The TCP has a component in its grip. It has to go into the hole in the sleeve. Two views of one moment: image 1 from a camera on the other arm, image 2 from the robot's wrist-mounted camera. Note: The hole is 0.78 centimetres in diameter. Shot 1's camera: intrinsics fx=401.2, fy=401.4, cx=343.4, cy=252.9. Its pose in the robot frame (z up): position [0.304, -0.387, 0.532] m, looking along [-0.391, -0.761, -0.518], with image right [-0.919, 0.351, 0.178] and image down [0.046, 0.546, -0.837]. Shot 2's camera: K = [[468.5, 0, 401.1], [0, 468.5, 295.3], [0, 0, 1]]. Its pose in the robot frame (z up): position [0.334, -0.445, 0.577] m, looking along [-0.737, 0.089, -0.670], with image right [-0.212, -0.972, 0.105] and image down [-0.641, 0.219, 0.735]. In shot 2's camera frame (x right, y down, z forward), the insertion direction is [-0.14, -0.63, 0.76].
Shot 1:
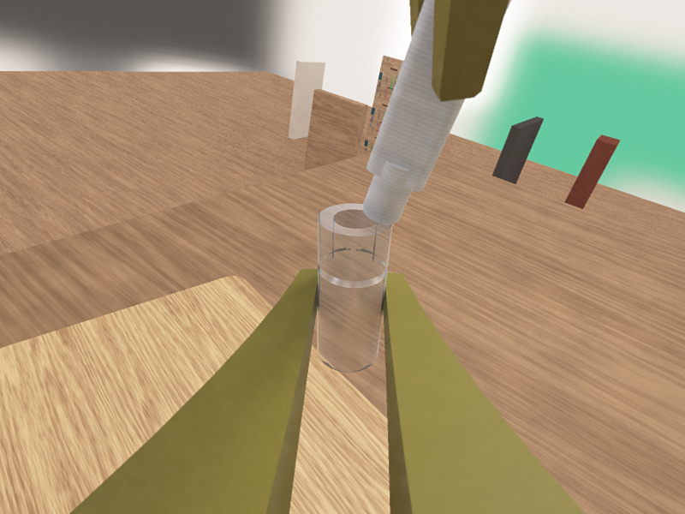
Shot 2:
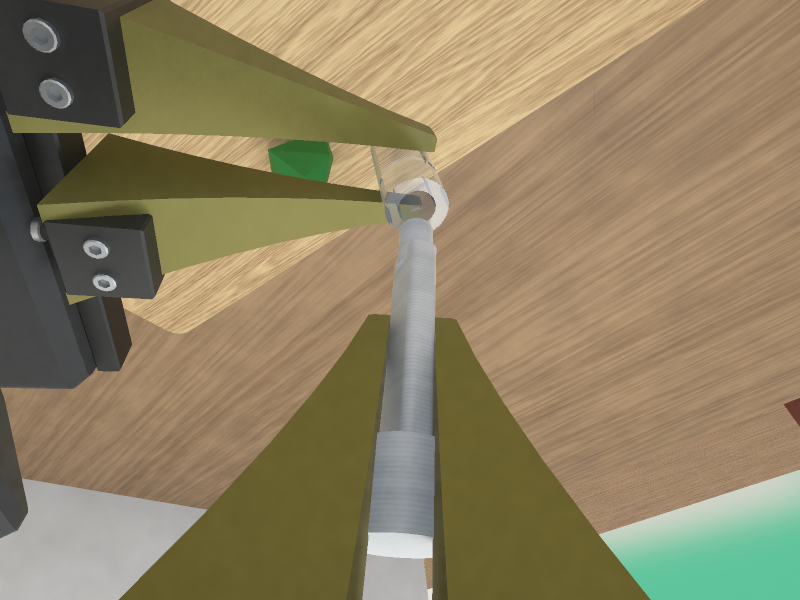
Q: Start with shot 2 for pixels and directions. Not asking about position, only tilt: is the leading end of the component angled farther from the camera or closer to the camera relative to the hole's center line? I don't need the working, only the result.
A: closer
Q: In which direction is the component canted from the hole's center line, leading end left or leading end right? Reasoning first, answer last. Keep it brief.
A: Leading end at (416, 229)
50 mm back along its center line: (403, 475)
If it were straight, that would be at (482, 437)
The difference has a component of 91.8 px left
At about 7.43 px/mm, that's 91.8 / 7.43 = 12.4 mm
Its rear end leans asin(12.4 / 50) = 14° that way, so its leading end points right
So: right
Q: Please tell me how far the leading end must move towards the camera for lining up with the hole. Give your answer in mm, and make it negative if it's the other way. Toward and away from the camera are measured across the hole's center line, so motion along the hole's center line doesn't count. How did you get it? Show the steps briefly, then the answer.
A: Shot 2: leading end at (416, 229), hole at (417, 208)
Shot 1: leading end at (380, 213), hole at (355, 218)
Let g be the gap along the axis, d the offset away from shot 2's camera, and s the offset to the right in shot 2
s ≈ -1.5 mm
In shot 2 it looks 4.1 mm out along the axis: 0.51 g + 0.86 d + 0.01 s = 4.1
In shot 1 it looks 1.2 mm out along the axis: 0.9 g + 0.2 d + 0.38 s = 1.2
Solving: g = 1.0 mm, d = 4.2 mm
So: 4.2
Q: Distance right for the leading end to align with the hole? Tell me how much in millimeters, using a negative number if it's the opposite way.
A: 1.5
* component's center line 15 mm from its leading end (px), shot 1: (412, 135)
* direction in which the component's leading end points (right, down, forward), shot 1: [-0.27, 0.73, 0.63]
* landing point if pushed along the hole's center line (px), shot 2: (415, 227)
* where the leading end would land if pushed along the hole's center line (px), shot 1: (380, 218)
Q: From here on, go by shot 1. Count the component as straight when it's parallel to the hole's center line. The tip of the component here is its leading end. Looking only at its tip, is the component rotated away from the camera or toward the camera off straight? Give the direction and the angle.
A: Away from the camera, 9°
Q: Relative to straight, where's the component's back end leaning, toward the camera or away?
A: It's leaning toward the camera.
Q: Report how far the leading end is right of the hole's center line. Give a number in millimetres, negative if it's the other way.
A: 4.4
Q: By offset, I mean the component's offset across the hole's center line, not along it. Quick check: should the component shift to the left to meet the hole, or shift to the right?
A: It should shift to the left.
